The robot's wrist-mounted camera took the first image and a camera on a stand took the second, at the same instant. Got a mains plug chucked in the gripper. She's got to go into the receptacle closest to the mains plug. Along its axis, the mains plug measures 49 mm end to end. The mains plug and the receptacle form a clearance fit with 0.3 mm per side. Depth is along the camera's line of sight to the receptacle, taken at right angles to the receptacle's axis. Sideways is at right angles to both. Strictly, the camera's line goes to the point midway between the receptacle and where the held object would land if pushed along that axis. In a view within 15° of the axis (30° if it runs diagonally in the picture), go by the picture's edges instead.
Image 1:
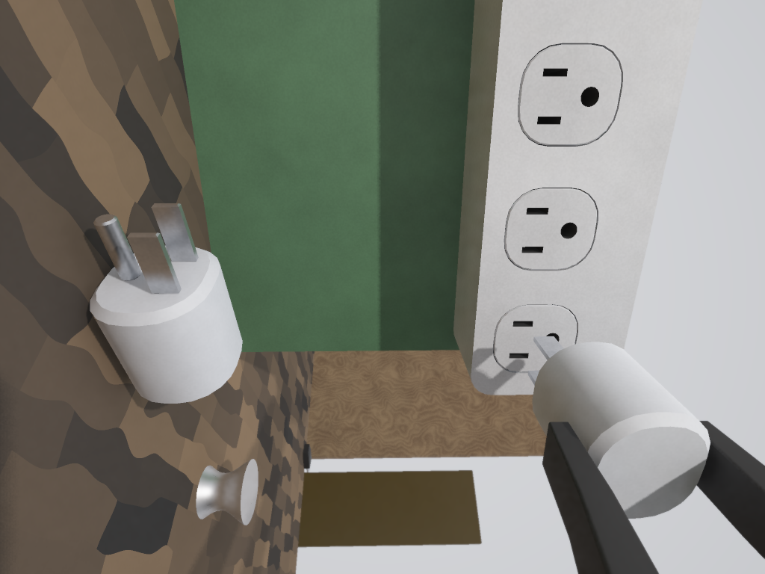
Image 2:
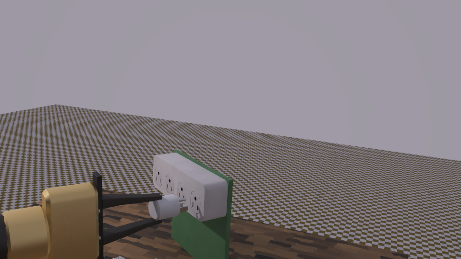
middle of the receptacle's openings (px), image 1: (535, 339)
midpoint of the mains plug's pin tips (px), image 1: (555, 354)
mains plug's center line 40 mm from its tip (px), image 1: (626, 446)
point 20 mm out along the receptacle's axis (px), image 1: (557, 370)
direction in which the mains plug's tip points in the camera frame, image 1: [-0.05, -0.40, 0.92]
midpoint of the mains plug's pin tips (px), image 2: (185, 203)
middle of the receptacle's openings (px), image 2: (195, 202)
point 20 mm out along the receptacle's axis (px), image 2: (182, 205)
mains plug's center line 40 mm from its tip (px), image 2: (159, 208)
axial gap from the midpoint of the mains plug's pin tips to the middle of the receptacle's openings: 14.1 mm
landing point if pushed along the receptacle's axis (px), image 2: (194, 201)
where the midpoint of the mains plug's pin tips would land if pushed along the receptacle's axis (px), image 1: (539, 334)

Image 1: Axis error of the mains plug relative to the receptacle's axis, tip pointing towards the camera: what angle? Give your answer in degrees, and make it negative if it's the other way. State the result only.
3

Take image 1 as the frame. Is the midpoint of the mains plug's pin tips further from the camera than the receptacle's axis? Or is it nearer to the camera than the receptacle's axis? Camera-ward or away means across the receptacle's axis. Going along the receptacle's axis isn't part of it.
nearer

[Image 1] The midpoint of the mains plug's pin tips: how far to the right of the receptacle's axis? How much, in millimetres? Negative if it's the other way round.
2.4

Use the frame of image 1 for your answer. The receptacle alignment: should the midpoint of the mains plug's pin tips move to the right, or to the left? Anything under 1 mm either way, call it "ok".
left
